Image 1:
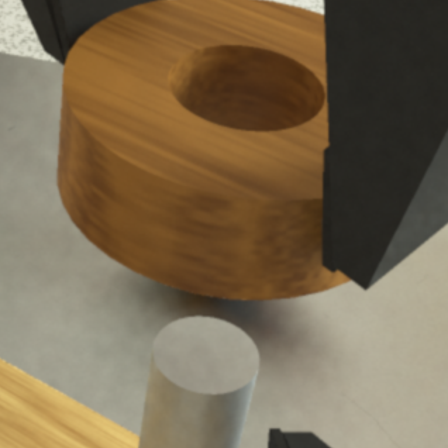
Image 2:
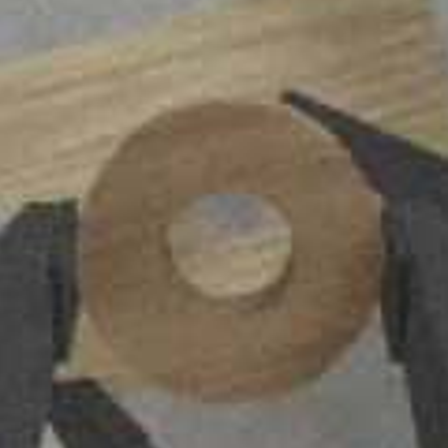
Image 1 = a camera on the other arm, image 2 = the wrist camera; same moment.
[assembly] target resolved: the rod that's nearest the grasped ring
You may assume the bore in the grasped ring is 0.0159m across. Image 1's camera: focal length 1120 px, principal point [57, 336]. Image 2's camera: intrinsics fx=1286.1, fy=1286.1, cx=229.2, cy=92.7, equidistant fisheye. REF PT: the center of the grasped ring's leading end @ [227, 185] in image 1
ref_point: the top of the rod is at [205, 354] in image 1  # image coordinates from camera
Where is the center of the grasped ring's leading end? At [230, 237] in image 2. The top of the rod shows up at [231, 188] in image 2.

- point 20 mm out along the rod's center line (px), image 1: [229, 233]
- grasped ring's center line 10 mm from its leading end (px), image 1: [242, 107]
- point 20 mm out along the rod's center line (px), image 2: [231, 213]
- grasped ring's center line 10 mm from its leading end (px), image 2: [229, 252]
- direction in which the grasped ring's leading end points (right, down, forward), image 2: [0.00, -0.08, 1.00]
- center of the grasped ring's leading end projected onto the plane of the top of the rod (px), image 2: [230, 200]
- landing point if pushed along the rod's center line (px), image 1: [194, 358]
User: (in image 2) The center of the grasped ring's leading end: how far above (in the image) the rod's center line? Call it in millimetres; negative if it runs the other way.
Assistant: -1.7
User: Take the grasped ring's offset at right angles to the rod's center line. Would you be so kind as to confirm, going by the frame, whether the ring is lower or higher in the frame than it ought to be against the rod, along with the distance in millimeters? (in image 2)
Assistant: Lower, 1.7 mm
